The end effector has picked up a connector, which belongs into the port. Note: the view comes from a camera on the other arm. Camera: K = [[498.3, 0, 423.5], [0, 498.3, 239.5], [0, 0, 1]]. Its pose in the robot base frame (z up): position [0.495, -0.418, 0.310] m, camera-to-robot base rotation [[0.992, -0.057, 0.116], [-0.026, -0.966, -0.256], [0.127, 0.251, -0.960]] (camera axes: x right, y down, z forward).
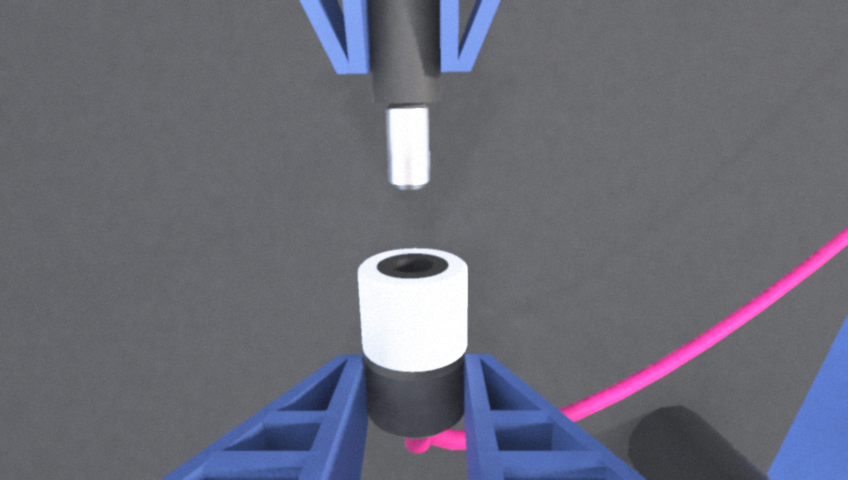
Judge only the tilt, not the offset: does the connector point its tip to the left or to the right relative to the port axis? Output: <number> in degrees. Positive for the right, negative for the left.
0
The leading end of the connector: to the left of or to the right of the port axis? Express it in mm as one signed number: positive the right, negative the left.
0
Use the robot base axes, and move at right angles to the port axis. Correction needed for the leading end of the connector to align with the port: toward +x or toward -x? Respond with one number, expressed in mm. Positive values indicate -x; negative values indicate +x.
0
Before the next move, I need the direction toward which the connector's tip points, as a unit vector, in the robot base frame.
[0.00, -1.00, -0.05]
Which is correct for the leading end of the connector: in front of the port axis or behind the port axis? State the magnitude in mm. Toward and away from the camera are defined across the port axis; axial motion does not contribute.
1 mm behind
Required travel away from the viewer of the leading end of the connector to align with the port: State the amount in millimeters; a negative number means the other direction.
-1
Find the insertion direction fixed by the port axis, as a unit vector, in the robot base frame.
[0.00, -1.00, -0.05]
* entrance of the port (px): [412, 265]
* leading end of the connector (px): [409, 186]
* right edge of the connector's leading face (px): [423, 186]
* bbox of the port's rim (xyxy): [391, 258, 433, 273]
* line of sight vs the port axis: 69°
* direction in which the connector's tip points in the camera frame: [0.02, 0.95, 0.31]
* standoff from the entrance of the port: 11 mm
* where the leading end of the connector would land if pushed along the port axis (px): [411, 261]
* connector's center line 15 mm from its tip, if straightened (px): [405, 68]
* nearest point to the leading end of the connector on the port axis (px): [410, 188]
